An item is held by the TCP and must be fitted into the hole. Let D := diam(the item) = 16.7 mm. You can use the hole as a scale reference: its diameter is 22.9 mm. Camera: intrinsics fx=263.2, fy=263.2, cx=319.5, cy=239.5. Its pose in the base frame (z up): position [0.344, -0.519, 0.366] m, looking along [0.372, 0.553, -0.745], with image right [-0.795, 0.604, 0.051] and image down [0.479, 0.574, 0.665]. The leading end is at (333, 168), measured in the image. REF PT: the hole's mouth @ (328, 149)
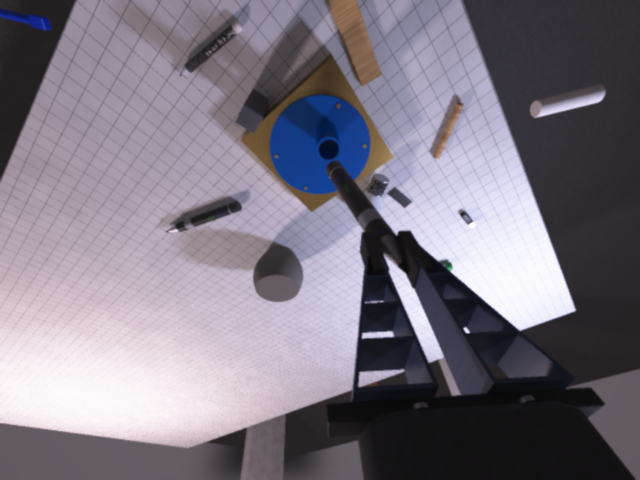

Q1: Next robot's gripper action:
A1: Swing the item's back end 12° to the left, pivoting on its leading end. Then push it straight in.
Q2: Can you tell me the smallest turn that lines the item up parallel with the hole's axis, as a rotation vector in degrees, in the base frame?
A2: [6, 10, 0]
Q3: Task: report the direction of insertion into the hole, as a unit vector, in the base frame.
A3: [0.00, 0.00, -1.00]
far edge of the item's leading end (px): (334, 174)
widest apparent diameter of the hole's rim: 21 px
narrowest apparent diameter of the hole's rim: 20 px
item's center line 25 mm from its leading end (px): (341, 179)
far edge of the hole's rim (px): (330, 159)
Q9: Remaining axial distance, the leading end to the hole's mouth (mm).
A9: Can't tell exactly at this size: probably 35 to 67 mm. A closer look would settle it.
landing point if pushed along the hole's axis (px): (330, 150)
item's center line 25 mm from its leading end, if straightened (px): (336, 181)
